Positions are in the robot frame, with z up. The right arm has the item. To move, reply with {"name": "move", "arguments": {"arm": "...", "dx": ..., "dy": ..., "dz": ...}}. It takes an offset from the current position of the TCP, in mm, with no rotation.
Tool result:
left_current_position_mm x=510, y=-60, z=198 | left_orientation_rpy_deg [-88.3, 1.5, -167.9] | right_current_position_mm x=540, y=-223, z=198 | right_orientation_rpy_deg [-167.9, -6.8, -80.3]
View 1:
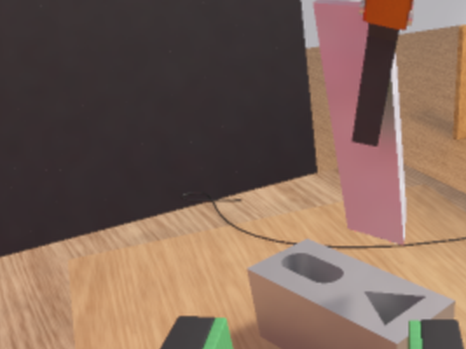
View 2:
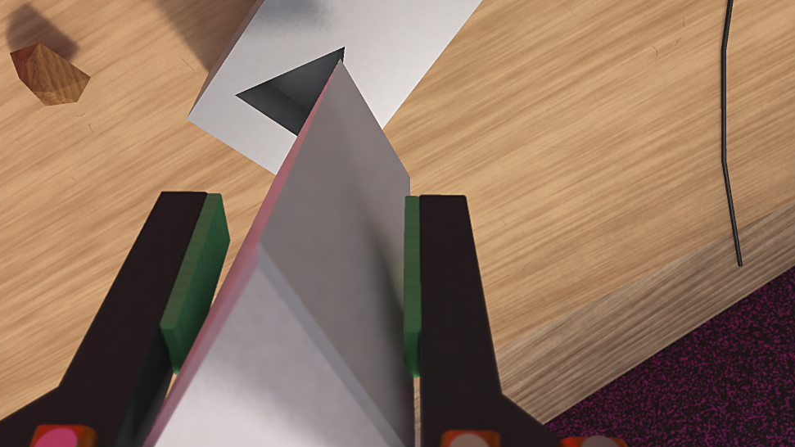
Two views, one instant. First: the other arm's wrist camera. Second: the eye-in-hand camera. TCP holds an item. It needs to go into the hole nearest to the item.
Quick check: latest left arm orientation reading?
[-88.3, 1.5, -167.9]
